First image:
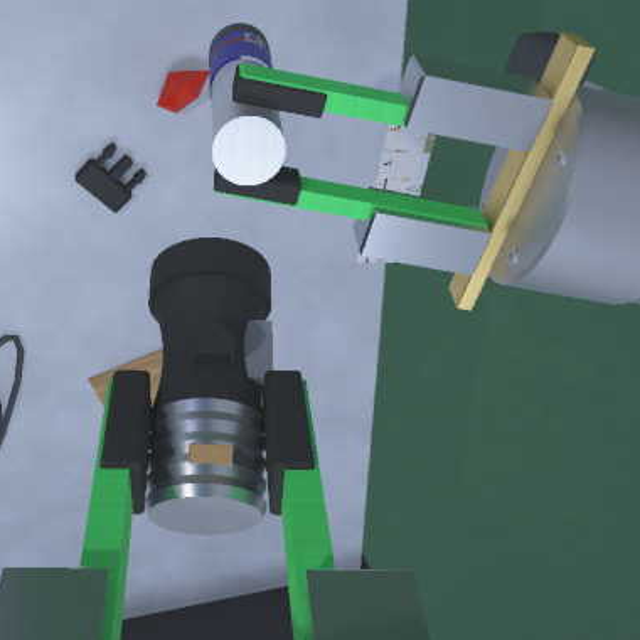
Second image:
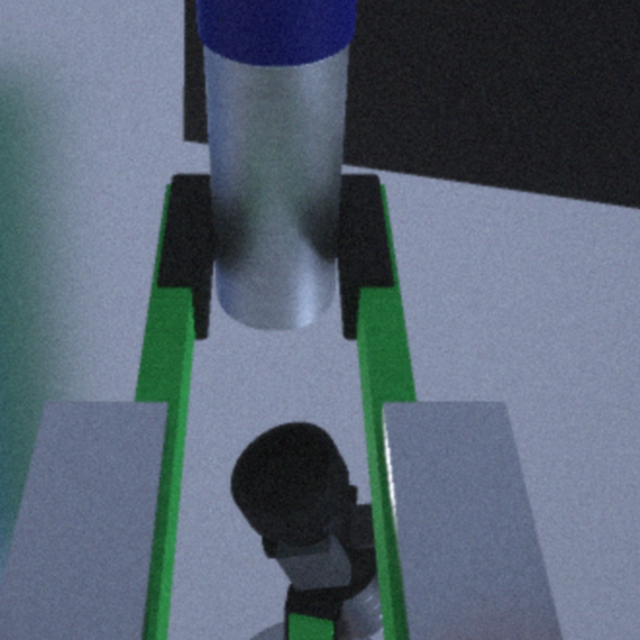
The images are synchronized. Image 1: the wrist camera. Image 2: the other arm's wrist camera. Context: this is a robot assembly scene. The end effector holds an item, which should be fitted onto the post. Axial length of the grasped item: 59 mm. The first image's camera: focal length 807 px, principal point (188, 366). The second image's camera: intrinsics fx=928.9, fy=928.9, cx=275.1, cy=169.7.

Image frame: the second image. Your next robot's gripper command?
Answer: Tilt the item's back end 22.1° left and 3.0° farther from the camera, pivoting on its leading end. Move the item 1.8 mm left and 11.7 mm closer to the camera. Then slide it straight on.
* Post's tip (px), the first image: (248, 151)
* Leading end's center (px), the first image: (210, 274)
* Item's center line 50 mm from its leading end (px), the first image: (206, 473)
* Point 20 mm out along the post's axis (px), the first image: (251, 179)
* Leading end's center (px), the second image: (282, 468)
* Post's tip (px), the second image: (275, 287)
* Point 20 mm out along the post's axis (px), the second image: (275, 359)
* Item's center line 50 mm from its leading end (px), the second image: (350, 580)
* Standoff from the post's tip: 72.1 mm
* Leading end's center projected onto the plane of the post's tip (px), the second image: (285, 246)
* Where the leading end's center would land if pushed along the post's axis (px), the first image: (209, 150)
